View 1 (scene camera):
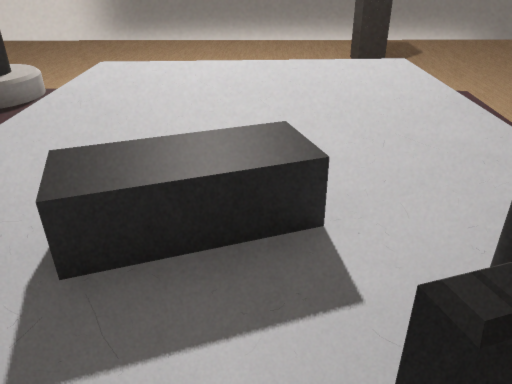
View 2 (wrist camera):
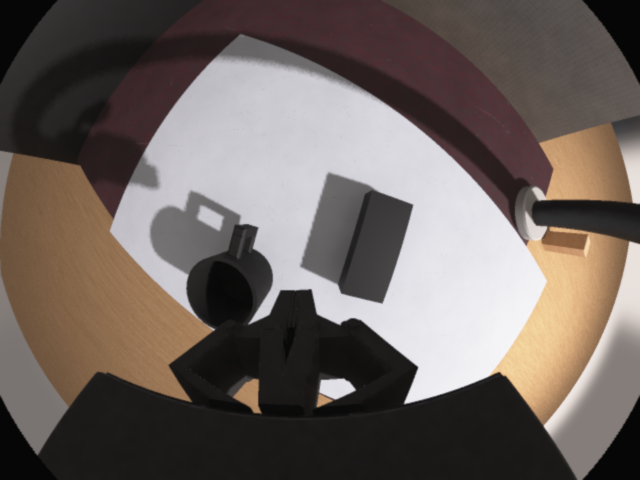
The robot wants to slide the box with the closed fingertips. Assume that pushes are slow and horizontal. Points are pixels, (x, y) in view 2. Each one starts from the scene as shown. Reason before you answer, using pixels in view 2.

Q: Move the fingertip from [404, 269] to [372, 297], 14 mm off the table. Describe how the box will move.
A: Center of mass: [374, 247]
Looking along the push, its line passes 45 mm left of the center of mass.
Pushing on the left turns it clockwise.
Answer: It slides, and turns clockwise by about 20° (seen from above).

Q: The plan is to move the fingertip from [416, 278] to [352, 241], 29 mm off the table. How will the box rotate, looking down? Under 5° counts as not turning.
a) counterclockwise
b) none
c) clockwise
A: Center of mass: [374, 247]
Looking along the push, its line passes 7 mm left of the center of mass.
Pushing on the left turns it clockwise.
Answer: c

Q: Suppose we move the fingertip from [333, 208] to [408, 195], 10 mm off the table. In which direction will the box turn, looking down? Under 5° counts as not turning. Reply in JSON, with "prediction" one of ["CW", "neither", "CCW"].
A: Center of mass: [374, 247]
Looking along the push, its line passes 49 mm left of the center of mass.
Pushing on the left turns it clockwise.
Answer: {"prediction": "CW"}
